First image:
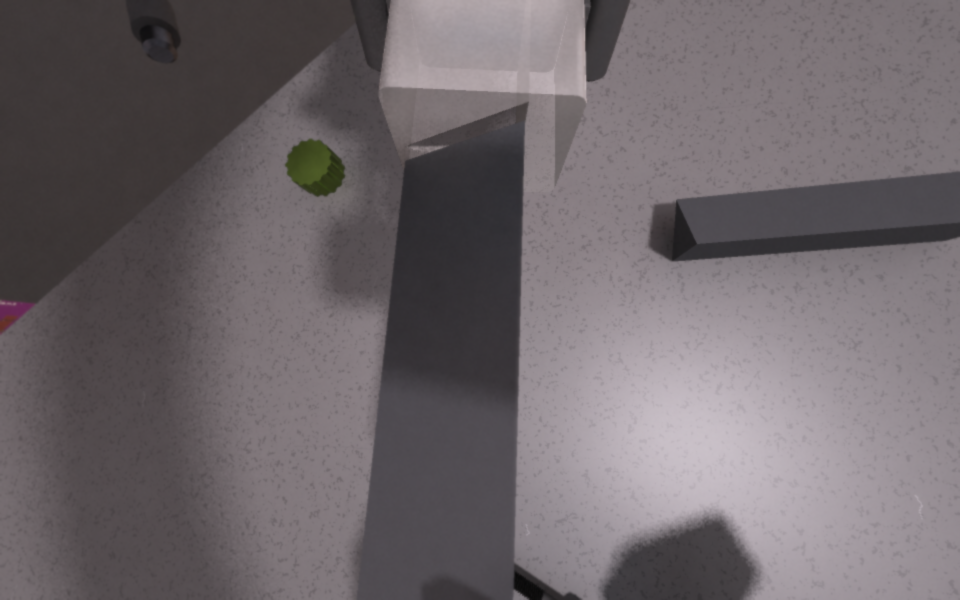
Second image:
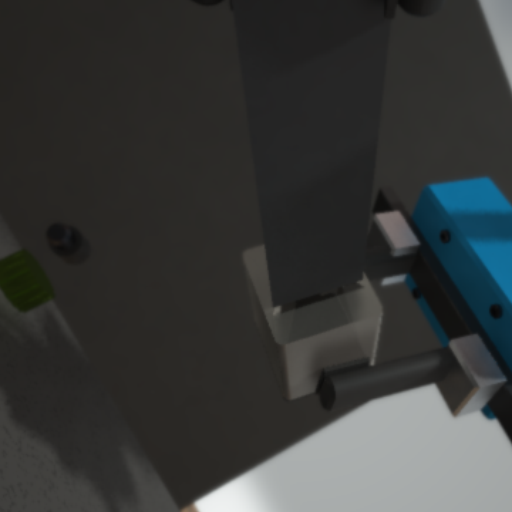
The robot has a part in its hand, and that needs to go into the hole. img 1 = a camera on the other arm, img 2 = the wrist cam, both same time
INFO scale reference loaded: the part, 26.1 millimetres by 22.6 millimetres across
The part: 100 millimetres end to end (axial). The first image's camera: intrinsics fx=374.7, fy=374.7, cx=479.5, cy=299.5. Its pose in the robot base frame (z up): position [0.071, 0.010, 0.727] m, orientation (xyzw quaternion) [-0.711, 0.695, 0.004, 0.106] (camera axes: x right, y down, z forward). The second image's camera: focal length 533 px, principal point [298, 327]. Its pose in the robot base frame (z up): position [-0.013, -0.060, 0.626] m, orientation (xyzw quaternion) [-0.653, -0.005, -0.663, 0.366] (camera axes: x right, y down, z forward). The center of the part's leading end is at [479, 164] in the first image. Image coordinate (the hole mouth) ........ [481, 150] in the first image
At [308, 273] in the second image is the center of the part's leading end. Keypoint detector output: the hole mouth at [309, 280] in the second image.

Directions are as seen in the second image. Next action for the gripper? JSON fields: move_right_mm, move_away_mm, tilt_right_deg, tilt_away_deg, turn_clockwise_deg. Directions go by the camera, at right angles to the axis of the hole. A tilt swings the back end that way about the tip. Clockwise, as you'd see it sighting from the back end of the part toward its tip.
{"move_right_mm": 0.2, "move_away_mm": -0.1, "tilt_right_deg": 0, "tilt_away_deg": 0, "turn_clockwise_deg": 0}
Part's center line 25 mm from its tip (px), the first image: [472, 283]
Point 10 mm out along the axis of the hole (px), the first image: [478, 194]
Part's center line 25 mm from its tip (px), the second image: [306, 208]
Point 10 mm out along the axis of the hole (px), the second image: [309, 257]
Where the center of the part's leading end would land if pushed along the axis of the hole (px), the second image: [309, 280]
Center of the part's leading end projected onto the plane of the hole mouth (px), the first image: [480, 150]
